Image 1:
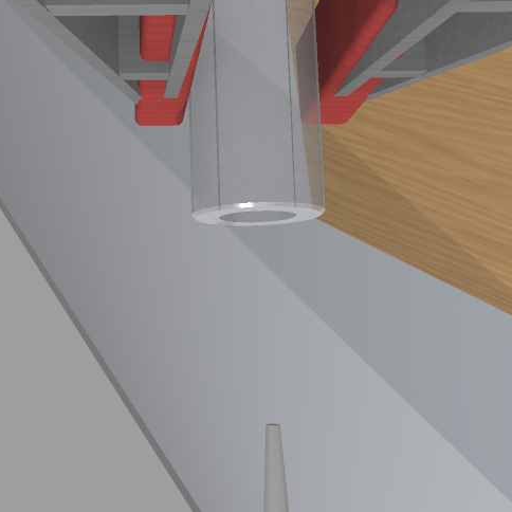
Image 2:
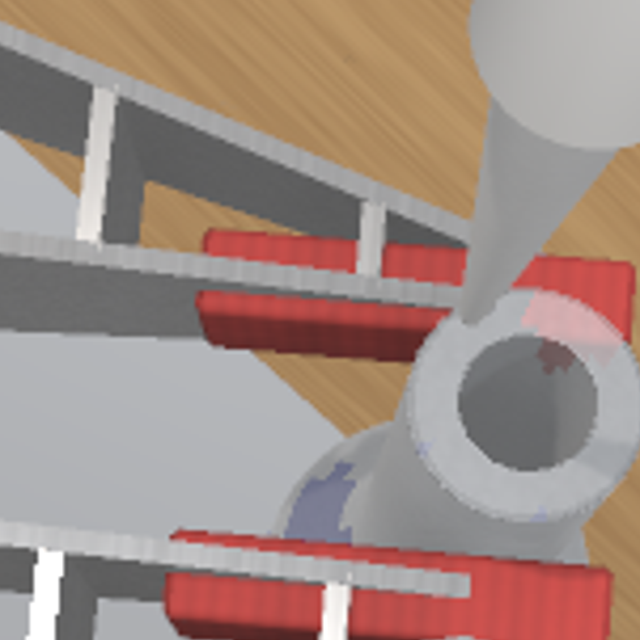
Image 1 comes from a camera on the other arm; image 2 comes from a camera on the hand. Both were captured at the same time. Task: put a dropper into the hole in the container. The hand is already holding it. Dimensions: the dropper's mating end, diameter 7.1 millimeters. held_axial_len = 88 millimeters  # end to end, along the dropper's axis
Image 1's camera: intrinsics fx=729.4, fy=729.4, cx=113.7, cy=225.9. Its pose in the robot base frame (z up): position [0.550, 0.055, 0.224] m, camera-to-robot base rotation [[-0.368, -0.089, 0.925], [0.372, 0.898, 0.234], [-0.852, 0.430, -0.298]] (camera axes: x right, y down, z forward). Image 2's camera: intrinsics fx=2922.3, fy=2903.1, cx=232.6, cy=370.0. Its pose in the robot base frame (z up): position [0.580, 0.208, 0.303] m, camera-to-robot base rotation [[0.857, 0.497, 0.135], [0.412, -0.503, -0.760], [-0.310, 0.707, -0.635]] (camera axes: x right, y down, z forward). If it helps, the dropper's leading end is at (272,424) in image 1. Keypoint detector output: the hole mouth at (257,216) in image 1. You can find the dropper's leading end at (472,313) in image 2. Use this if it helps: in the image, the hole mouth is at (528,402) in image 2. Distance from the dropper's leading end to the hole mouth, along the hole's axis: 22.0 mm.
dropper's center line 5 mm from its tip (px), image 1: (274,476)
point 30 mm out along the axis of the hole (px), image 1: (267,494)
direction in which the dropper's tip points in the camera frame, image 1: [-0.01, -0.99, 0.14]
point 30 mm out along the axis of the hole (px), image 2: (598,281)
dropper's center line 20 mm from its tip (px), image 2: (515,213)
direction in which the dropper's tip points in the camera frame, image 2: [-0.02, 0.22, 0.98]
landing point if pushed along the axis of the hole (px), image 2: (435,398)
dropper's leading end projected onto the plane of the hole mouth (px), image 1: (264,208)
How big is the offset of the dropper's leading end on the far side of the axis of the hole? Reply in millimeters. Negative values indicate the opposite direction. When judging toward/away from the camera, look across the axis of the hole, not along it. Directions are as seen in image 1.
-5.6
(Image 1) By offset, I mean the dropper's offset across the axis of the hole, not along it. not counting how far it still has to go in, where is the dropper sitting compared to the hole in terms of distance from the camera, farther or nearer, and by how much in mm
nearer, 5.6 mm
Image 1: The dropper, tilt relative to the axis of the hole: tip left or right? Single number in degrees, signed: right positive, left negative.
0
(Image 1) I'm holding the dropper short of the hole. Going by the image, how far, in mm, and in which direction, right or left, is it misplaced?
0.8 mm, right
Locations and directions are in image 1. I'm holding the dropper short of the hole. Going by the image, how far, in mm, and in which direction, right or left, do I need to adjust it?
0.8 mm, left
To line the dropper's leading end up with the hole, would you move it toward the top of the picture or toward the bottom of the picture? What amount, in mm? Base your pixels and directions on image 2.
down, 0.2 mm
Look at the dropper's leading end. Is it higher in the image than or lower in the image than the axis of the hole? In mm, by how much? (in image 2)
higher, 0.2 mm
